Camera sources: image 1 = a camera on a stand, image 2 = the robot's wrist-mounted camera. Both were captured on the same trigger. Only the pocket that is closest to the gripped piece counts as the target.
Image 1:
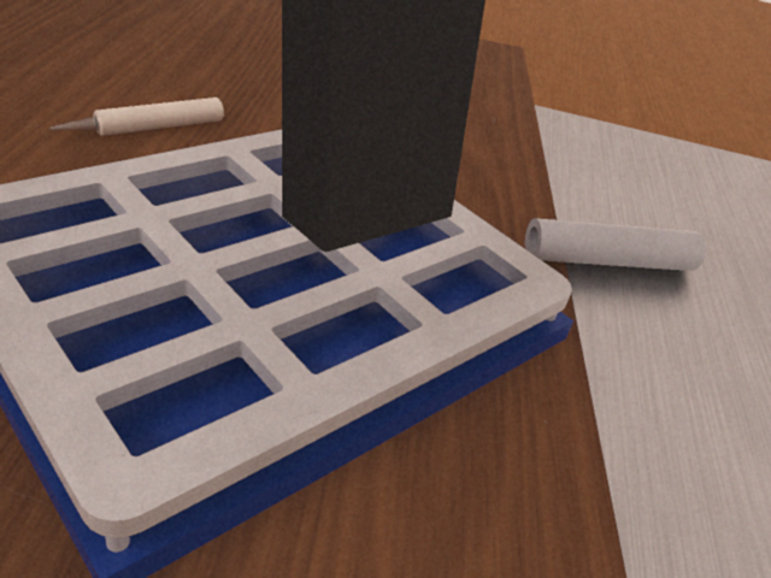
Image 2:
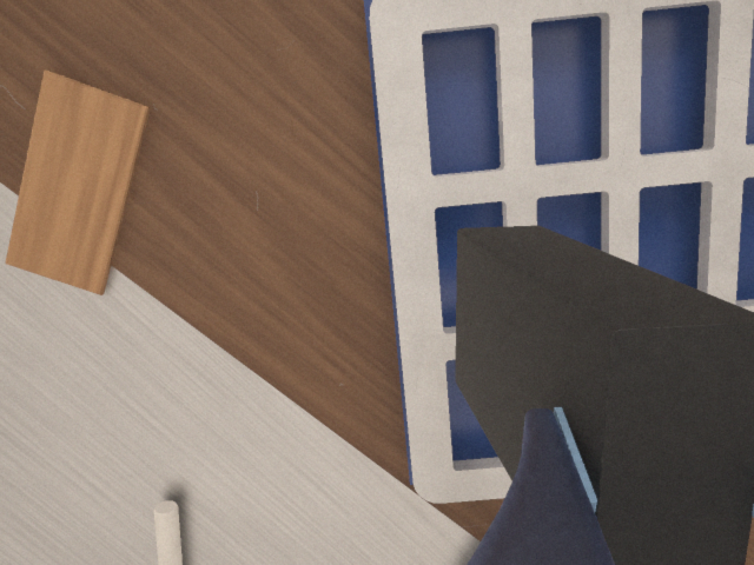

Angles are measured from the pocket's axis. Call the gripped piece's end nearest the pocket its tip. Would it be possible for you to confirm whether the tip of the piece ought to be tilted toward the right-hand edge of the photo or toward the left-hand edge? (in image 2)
It ought to be tilted toward the right-hand edge.

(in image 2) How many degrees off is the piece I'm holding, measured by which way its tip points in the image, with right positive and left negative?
-6°

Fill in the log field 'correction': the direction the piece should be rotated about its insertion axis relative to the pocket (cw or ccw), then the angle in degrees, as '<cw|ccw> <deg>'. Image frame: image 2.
ccw 5

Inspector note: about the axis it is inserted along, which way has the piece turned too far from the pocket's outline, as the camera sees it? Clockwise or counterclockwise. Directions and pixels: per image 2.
clockwise
